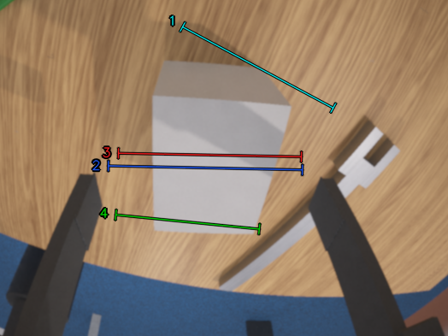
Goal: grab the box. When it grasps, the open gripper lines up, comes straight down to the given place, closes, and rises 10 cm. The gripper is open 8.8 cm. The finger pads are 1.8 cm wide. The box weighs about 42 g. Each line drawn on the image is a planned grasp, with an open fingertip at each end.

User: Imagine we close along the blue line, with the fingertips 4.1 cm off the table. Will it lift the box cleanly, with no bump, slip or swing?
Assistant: Yes
